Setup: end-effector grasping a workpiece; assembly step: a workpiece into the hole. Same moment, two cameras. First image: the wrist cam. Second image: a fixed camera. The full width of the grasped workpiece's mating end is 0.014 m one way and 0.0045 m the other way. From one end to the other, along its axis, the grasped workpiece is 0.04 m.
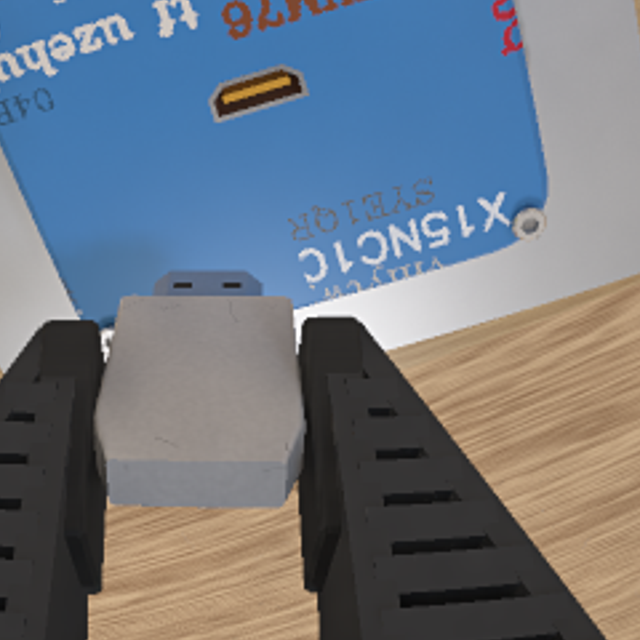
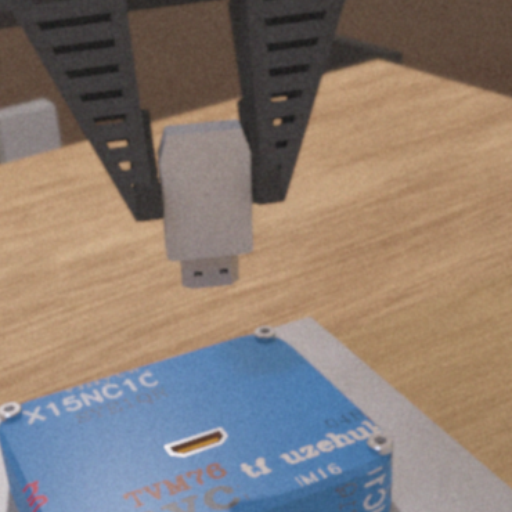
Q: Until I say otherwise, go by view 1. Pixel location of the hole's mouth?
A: x=256, y=91
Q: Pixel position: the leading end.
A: x=208, y=285
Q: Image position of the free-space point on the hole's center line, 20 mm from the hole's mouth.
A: x=262, y=139
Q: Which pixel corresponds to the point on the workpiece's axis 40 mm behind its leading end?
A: x=196, y=481
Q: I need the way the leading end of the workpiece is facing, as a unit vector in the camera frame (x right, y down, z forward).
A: [0.07, -0.37, 0.93]
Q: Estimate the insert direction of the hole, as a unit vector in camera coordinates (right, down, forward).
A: [0.05, -0.43, 0.90]
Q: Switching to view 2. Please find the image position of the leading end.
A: x=210, y=282
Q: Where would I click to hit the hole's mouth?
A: x=197, y=443
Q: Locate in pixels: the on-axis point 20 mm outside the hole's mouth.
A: x=191, y=377
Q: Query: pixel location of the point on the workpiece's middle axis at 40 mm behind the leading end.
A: x=202, y=129
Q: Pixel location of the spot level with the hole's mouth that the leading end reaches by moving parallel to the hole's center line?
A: x=221, y=410
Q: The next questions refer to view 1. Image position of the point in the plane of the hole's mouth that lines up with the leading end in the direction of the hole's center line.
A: x=209, y=164
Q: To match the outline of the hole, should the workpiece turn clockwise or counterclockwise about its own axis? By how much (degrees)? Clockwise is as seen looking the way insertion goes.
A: Counterclockwise, 18°
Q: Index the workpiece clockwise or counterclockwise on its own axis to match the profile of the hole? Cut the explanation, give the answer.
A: Counterclockwise
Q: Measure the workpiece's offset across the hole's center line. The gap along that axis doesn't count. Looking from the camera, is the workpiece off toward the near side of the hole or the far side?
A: Far side
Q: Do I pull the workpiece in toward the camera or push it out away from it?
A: Pull it in toward the camera, 12.4 mm.
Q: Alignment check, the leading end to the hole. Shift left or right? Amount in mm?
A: Right, 8.4 mm
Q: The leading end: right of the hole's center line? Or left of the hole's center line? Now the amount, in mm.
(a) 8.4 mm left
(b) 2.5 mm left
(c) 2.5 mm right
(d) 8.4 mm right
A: a
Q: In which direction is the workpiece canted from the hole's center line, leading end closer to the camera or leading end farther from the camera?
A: Farther
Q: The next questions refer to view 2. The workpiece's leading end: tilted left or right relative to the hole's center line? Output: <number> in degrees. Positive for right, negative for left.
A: -1
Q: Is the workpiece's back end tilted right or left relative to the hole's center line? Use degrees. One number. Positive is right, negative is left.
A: 1
